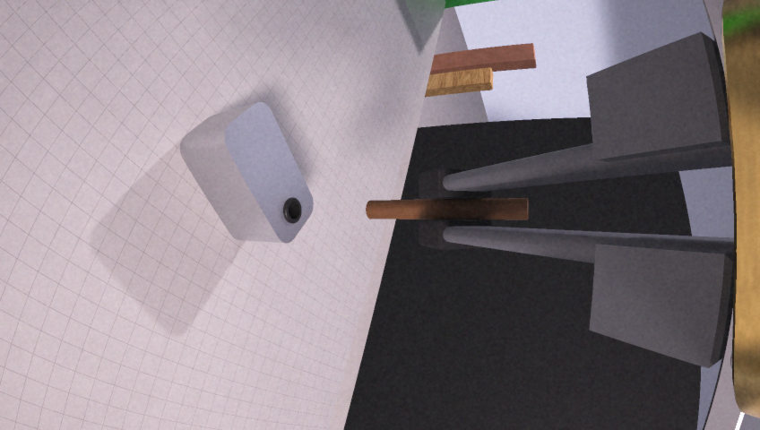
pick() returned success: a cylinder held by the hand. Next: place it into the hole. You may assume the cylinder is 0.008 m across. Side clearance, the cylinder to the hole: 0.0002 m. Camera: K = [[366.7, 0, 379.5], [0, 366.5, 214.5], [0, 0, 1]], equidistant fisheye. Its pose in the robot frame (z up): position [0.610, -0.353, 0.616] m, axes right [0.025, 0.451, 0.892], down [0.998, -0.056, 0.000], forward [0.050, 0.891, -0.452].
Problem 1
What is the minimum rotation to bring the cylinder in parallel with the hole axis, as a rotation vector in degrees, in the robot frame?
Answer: [0, 0, 0]

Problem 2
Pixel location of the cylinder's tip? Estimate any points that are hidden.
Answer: x=370, y=209

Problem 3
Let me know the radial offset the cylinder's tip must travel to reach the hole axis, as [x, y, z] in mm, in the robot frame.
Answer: [-0.1, -3.4, 0.0]

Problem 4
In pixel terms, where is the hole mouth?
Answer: x=294, y=210

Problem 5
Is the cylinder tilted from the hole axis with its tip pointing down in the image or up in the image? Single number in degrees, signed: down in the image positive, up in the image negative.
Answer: 0

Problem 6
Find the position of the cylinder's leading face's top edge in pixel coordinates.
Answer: x=370, y=200

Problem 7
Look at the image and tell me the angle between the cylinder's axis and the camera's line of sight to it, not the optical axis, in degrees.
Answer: 62 degrees

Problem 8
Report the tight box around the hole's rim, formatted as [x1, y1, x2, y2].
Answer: [288, 201, 299, 219]

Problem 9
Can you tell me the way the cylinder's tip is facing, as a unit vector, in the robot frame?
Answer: [0.00, 0.00, -1.00]

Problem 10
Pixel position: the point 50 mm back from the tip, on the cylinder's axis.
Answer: x=486, y=209

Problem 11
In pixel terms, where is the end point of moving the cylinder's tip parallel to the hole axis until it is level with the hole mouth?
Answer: x=298, y=210

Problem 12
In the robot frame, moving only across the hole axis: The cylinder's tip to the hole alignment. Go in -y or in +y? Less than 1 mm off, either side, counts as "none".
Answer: -y

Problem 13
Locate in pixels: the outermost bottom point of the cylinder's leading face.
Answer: x=370, y=219

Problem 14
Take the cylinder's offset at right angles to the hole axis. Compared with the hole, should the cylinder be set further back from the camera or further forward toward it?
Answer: Further forward

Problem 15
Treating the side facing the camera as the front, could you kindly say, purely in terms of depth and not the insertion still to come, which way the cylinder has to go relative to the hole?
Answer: Toward the front

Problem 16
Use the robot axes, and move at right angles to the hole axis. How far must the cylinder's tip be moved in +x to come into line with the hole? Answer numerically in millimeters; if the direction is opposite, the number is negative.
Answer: -0.1
